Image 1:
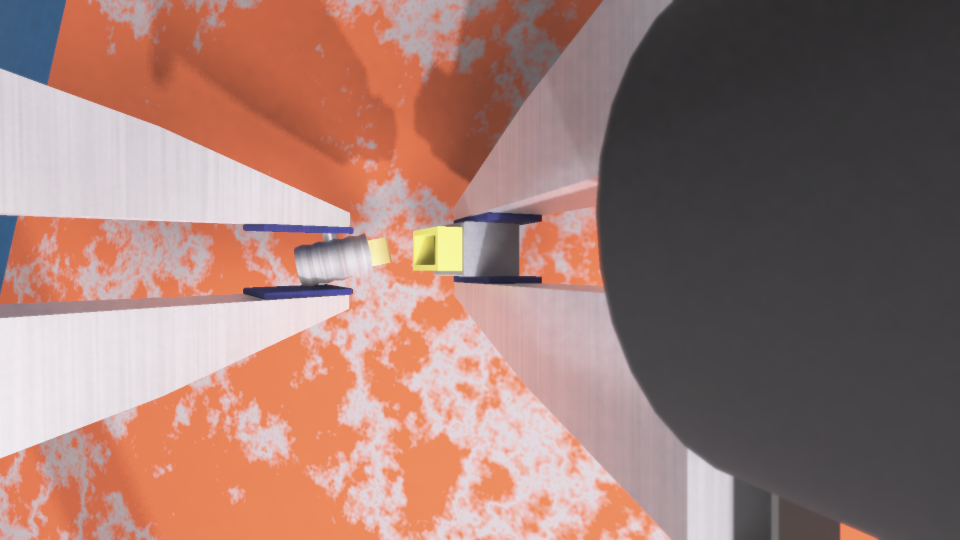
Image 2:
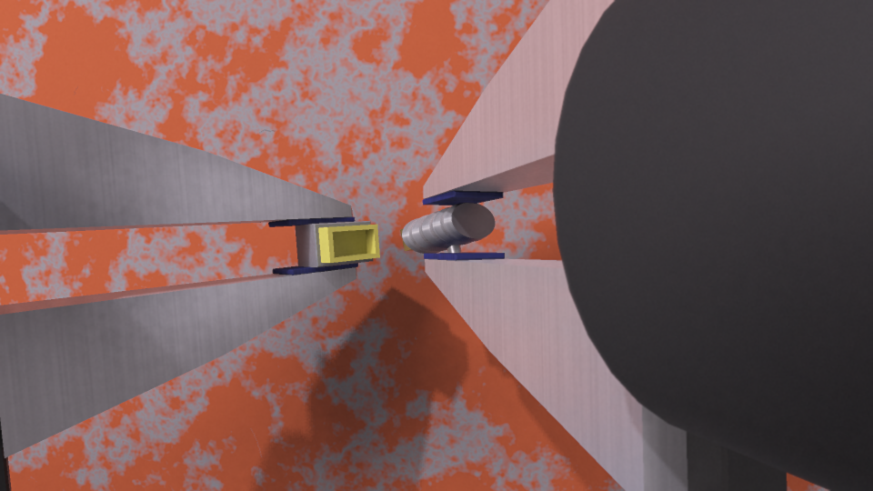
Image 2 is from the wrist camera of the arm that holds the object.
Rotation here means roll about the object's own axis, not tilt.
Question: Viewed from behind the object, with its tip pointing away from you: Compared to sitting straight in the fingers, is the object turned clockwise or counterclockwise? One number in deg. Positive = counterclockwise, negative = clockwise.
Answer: 2.8
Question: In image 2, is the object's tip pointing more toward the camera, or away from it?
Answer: Away
